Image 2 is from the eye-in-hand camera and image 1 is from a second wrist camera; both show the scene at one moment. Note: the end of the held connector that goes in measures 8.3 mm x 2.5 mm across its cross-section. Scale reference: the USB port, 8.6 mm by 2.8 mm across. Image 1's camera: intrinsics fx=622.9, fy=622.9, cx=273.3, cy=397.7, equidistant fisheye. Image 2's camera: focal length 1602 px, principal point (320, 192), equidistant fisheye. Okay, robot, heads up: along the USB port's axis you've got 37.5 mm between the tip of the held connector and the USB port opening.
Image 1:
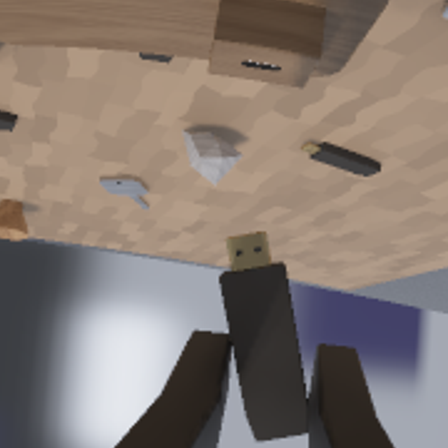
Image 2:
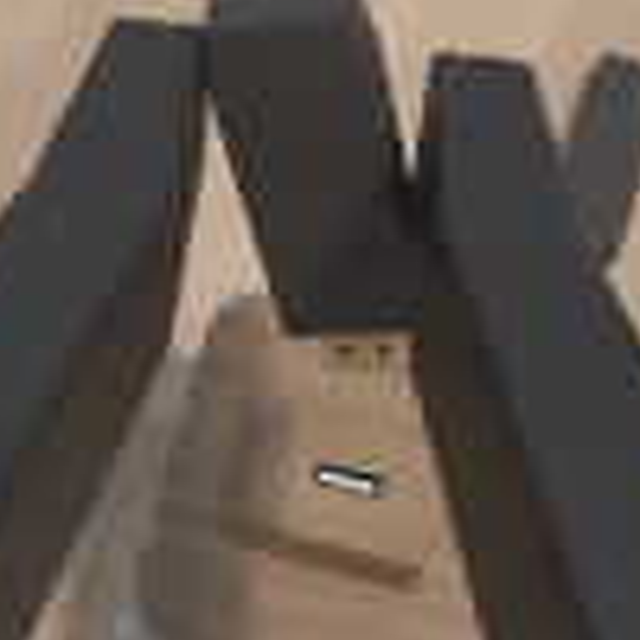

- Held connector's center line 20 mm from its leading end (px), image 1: (263, 330)
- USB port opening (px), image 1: (261, 66)
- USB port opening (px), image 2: (349, 480)
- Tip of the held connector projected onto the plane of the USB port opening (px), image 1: (265, 66)

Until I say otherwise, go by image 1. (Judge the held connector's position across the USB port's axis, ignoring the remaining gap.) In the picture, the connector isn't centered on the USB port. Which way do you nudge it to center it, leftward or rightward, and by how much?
Leftward, 0.9 mm

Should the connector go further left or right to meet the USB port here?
left
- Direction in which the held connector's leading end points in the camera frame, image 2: [0.19, 0.70, 0.69]

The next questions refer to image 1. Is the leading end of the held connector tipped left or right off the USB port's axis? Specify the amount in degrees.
Left, 17°

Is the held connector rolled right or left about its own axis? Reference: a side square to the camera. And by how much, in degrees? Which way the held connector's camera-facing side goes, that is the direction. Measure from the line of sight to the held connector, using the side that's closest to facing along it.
Hard to tell from this view: probably between 7° left and 21° right. A closer look or another angle would help.
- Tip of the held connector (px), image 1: (245, 234)

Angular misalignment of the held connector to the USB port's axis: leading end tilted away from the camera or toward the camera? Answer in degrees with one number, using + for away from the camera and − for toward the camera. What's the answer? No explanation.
-16
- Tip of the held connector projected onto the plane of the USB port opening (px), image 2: (341, 478)
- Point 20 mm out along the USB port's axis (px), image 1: (250, 151)
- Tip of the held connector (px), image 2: (371, 361)
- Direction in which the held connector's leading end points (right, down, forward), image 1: [-0.17, -0.93, -0.33]
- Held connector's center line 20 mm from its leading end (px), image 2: (333, 215)

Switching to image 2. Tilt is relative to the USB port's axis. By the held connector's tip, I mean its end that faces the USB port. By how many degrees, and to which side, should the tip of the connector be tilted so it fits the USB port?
18° to the left

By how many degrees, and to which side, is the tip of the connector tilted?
18° to the right
